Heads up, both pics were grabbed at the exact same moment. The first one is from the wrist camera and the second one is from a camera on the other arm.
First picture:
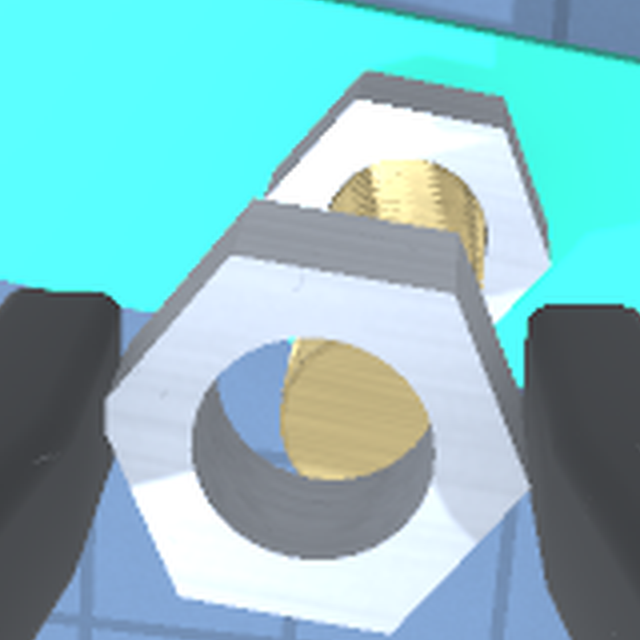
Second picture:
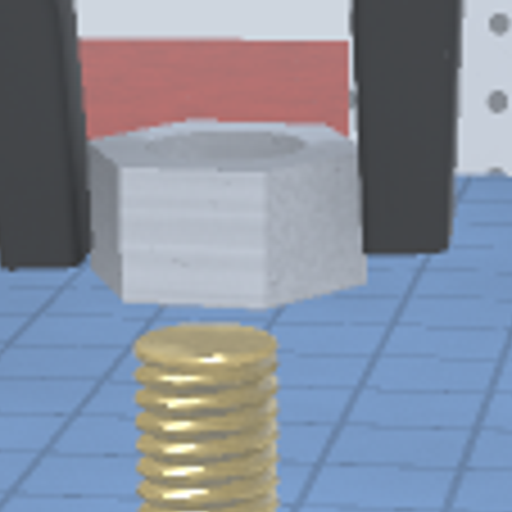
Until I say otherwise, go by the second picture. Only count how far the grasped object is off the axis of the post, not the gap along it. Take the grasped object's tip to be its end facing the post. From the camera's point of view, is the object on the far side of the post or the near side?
The near side
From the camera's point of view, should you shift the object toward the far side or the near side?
The far side
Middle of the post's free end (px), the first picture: [377, 425]
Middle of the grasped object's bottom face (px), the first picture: [328, 377]
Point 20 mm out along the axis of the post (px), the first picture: [360, 536]
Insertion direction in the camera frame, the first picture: [0.05, -0.16, 0.99]
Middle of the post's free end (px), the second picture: [205, 339]
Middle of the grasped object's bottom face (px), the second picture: [226, 278]
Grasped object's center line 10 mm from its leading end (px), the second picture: [225, 181]
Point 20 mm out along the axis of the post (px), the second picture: [203, 151]
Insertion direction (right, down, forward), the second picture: [0.02, 0.91, 0.41]
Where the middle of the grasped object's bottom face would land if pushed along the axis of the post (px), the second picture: [227, 357]
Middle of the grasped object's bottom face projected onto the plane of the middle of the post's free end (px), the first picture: [337, 337]
